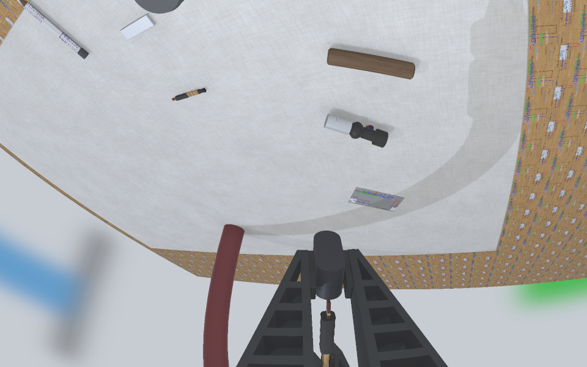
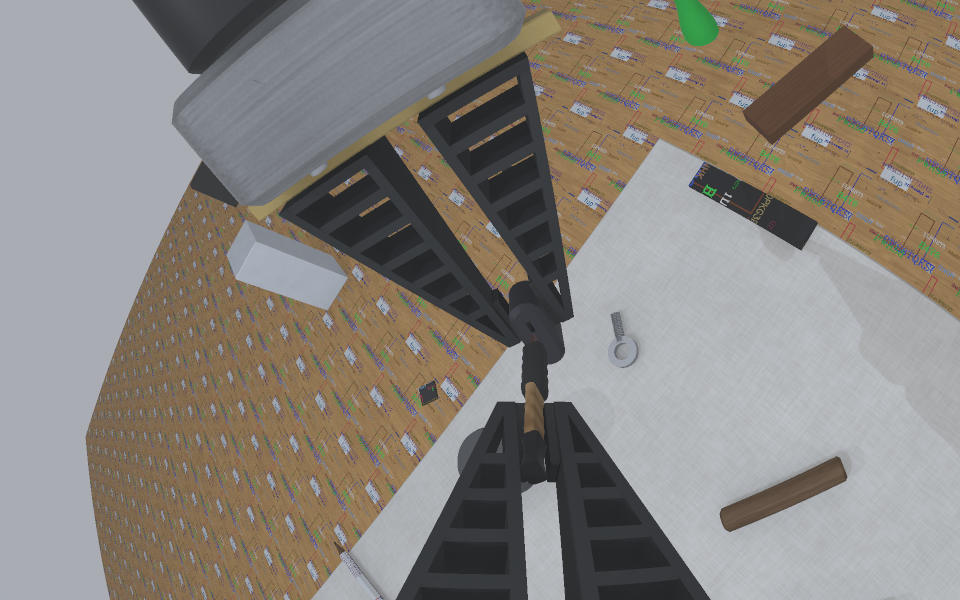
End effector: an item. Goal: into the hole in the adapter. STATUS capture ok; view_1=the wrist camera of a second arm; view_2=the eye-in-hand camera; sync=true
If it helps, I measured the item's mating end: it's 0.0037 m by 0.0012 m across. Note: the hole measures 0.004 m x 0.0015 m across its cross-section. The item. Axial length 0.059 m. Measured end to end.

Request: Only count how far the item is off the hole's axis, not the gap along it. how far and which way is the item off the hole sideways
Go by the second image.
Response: 1.0 mm right
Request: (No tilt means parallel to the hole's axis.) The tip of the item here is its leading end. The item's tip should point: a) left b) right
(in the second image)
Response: a
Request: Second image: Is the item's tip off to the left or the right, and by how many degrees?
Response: The right, 2°
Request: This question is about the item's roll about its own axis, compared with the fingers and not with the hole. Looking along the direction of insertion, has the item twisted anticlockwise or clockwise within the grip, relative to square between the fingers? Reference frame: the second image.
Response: anticlockwise
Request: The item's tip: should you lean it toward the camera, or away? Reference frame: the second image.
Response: toward
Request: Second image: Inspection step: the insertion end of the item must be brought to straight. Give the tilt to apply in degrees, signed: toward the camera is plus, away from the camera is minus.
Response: 8°
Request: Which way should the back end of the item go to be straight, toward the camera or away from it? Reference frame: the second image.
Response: Away from the camera, by 8°.
